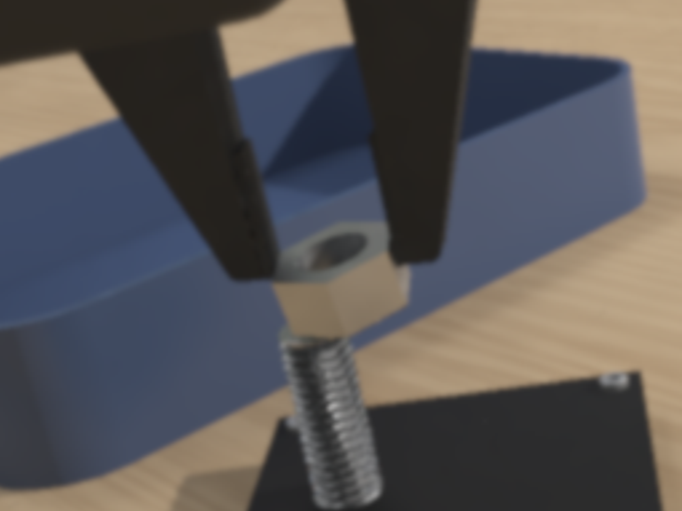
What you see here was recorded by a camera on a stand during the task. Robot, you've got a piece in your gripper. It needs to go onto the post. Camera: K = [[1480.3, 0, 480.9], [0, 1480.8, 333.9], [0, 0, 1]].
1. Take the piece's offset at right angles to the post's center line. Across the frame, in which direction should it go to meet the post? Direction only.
left
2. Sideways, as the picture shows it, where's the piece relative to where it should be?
Too far right
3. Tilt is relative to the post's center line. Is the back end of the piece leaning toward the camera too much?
Yes
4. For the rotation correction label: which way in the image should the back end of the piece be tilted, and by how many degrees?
Right, 9°
